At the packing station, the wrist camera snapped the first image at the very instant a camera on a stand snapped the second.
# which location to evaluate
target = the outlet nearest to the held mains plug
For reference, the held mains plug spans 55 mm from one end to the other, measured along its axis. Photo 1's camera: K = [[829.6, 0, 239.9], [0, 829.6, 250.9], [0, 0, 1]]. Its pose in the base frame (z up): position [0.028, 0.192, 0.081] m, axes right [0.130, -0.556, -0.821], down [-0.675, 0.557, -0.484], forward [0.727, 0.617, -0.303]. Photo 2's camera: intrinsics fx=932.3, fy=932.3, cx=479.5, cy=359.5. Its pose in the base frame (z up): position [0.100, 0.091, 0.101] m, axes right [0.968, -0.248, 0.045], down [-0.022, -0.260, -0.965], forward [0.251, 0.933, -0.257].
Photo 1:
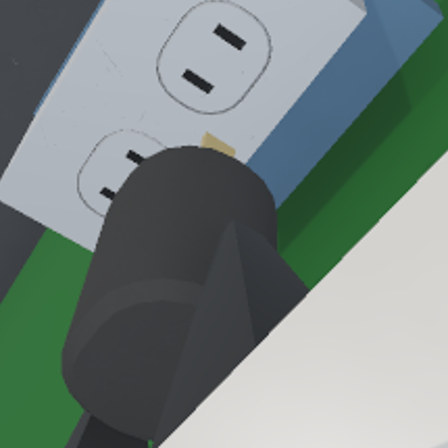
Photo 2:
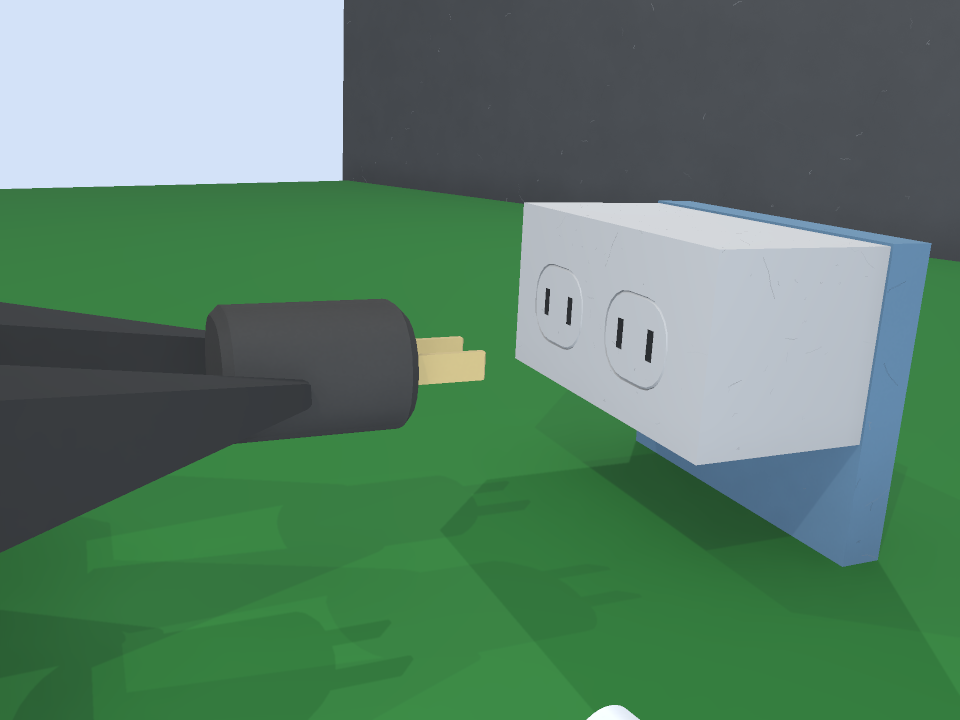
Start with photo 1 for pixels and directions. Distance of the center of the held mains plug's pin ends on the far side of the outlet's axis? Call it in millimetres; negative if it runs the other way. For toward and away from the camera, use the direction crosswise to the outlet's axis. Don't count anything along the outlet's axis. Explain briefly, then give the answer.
Photo 1: tip at [200, 167], outlet at [213, 59]
Photo 2: tip at [473, 357], outlet at [634, 339]
Let g be the gap along the axis, d the offset away from photo 1's camera, and s the offset to the right in photo 1
s ≈ 1.0 mm
In photo 1 it looks 19.6 mm out along the axis: 0.39 g + 0.92 d - 0.01 s = 19.6
In photo 2 it looks 35.1 mm out along the axis: 0.84 g + 0.53 d - 0.08 s = 35.1
Solving: g = 38.8 mm, d = 4.9 mm
Answer: 4.9

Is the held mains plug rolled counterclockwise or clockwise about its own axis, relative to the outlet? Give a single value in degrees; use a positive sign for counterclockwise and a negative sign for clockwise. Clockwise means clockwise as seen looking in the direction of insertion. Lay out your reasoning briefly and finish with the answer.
Across its tip, its midline runs from [185, 158] to [214, 175]
Matched to the outlet, that would run from [185, 158] to [214, 175]
So it's rolled about 0°
Answer: 0

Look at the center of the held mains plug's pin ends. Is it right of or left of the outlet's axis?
right
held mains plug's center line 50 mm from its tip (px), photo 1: [169, 348]
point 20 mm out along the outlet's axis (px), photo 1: [206, 99]
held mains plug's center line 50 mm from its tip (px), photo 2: [241, 372]
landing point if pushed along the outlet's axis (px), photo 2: [623, 347]
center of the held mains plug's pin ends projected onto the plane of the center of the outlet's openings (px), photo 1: [214, 80]

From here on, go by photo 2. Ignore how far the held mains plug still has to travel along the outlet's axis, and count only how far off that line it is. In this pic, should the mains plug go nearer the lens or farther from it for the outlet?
Nearer

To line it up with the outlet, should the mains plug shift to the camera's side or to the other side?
the camera's side

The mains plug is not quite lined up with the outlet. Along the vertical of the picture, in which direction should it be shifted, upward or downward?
Upward

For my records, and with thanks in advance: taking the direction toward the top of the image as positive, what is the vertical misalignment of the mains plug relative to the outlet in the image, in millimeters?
-1.7 mm
